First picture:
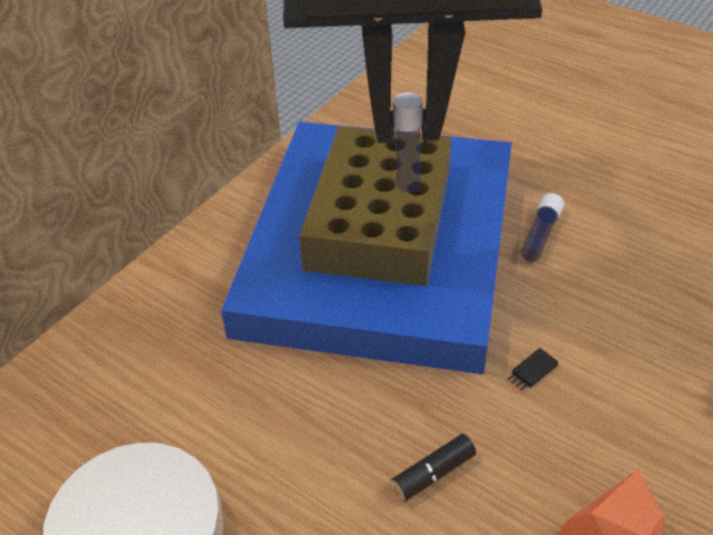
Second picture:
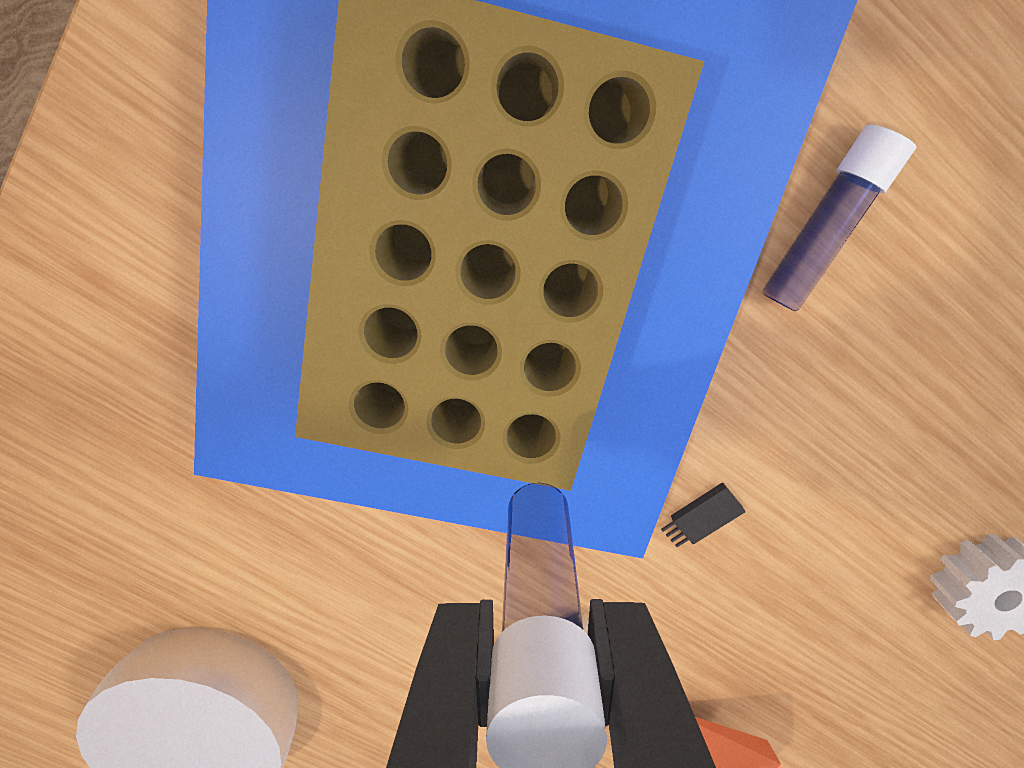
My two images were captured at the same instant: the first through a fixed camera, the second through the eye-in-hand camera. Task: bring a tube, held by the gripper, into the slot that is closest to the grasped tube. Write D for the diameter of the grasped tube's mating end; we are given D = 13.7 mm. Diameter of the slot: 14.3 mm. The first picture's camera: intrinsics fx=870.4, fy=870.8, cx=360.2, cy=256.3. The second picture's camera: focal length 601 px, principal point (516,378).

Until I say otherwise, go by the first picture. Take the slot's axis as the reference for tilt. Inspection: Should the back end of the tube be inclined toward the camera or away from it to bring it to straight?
The back end should be inclined 3° toward the camera.
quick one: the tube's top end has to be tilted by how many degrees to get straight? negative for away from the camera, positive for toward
+3°
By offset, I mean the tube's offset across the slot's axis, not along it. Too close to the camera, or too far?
Too far.
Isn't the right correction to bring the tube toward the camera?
Yes
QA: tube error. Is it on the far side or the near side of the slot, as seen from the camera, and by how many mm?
Far side, 2 mm
